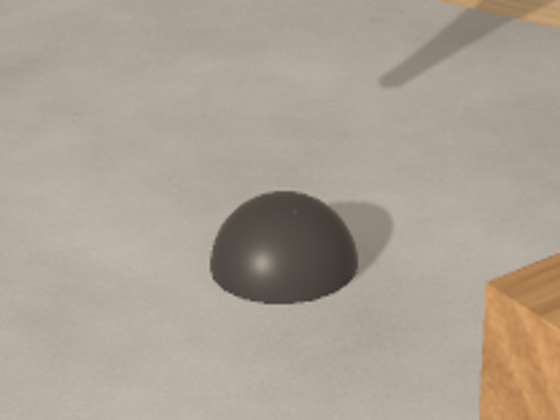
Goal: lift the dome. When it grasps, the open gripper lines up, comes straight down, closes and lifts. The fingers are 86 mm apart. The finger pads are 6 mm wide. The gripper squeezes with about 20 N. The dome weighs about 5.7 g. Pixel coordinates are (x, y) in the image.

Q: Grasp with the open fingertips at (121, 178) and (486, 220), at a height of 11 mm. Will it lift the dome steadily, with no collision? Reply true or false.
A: false
